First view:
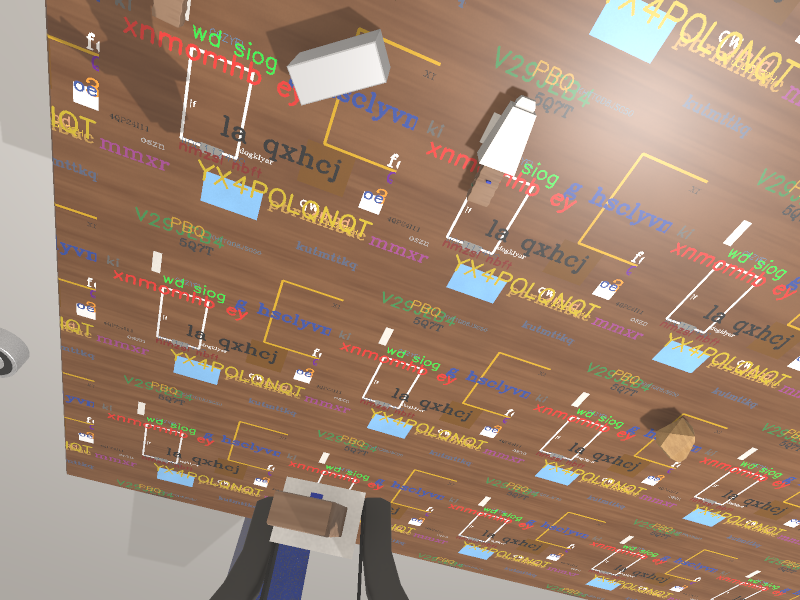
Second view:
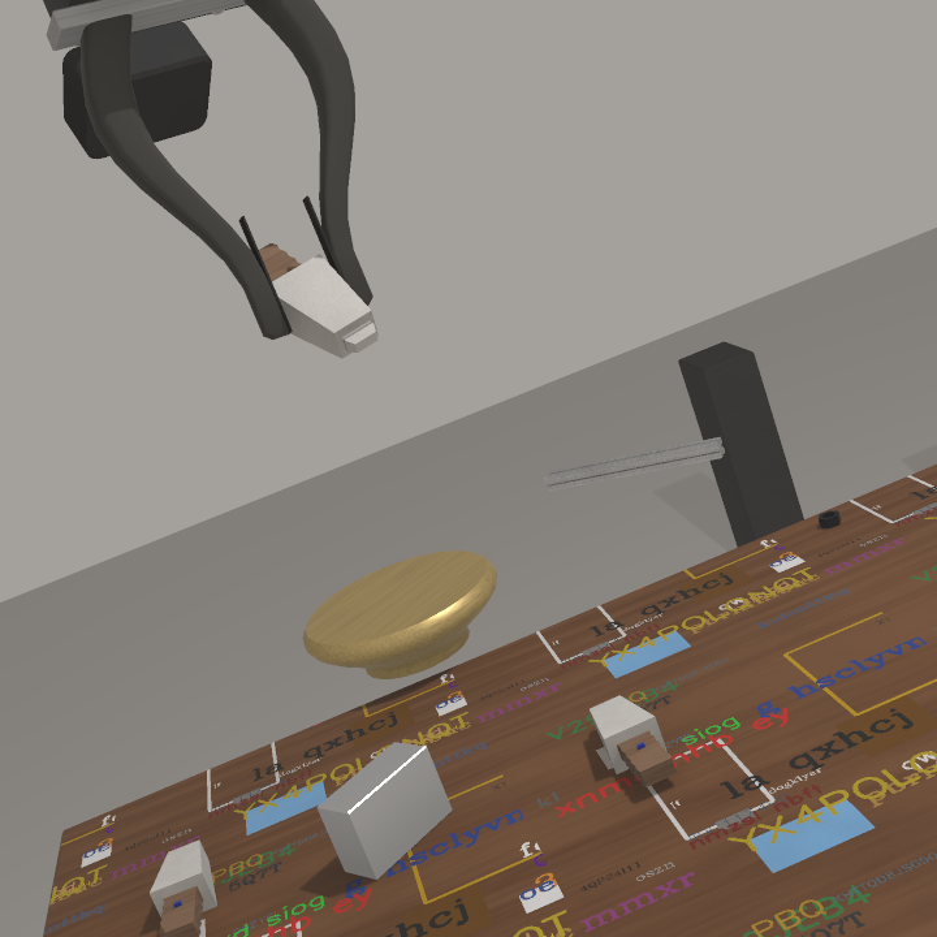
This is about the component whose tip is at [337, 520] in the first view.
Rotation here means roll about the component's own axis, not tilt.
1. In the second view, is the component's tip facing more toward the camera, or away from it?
toward

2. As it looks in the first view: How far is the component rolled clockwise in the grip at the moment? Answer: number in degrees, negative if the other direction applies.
11
